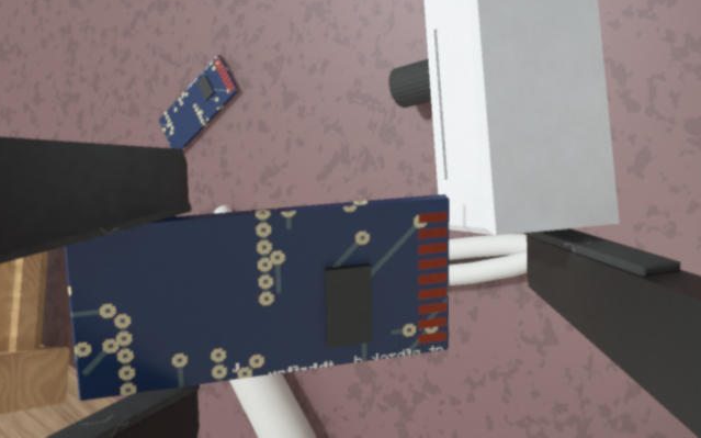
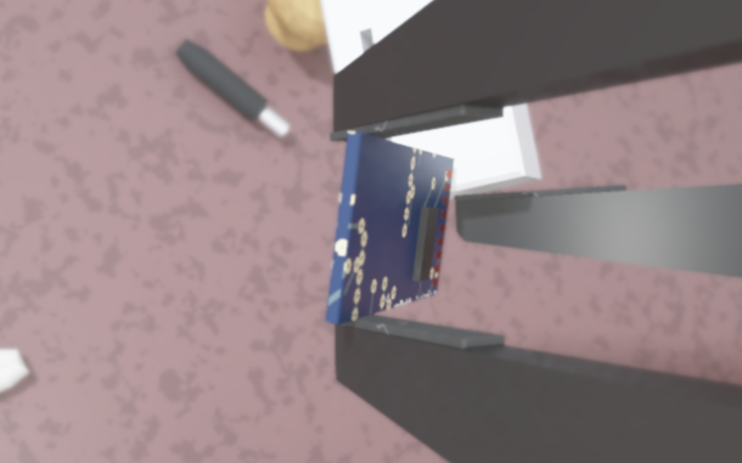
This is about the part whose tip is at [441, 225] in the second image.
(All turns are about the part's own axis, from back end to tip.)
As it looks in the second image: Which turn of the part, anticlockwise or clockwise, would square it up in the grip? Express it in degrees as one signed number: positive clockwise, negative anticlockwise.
-8
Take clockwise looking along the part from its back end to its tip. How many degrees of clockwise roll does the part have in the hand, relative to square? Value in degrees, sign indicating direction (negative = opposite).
8
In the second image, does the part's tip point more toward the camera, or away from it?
Away
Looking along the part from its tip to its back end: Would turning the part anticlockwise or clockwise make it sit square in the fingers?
Clockwise
